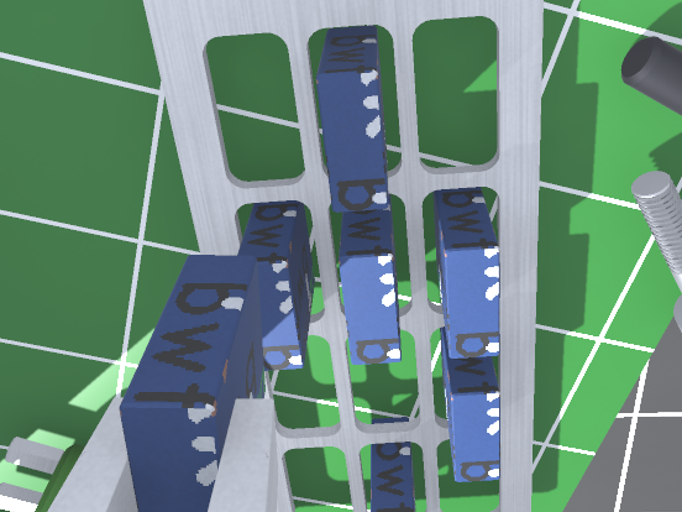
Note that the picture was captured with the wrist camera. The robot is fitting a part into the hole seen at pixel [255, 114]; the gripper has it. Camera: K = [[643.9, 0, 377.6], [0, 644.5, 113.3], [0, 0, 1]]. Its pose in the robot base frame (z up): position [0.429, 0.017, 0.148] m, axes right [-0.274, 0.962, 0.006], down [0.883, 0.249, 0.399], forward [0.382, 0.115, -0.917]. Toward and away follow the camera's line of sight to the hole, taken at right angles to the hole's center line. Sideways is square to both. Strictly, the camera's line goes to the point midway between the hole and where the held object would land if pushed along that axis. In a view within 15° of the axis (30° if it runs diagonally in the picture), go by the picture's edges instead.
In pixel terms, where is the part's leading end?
[228, 326]
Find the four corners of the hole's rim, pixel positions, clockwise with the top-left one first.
[199, 37], [285, 31], [307, 184], [228, 189]
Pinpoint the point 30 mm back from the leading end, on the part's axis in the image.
[182, 479]
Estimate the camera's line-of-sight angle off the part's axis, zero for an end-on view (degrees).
43°
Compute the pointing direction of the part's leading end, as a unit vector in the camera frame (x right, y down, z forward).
[0.00, -0.39, 0.92]
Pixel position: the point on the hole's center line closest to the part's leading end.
[210, 222]
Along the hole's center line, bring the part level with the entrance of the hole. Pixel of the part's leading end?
[266, 197]
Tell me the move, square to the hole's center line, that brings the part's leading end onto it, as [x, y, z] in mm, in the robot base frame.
[-20.7, -6.9, 0.0]
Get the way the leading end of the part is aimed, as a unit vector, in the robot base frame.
[0.01, 0.01, -1.00]
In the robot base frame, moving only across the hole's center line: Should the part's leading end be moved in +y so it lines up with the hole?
No
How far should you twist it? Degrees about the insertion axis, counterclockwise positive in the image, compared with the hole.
+6
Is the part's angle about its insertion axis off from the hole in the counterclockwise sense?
No.
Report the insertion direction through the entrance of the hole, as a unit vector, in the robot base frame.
[0.00, 0.00, -1.00]
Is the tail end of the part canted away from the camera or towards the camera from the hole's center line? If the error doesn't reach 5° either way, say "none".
none
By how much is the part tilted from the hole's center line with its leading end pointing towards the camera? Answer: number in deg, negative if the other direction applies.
-1
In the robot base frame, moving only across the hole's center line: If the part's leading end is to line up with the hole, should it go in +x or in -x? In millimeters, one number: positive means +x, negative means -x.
-21
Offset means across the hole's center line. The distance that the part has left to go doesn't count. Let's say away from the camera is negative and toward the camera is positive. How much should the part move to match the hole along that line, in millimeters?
+20 mm
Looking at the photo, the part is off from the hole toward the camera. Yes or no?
No
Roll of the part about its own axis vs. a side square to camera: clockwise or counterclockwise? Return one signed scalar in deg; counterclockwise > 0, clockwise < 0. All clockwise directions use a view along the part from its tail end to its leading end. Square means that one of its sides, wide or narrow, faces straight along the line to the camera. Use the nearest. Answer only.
17
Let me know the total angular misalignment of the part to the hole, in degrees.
1°
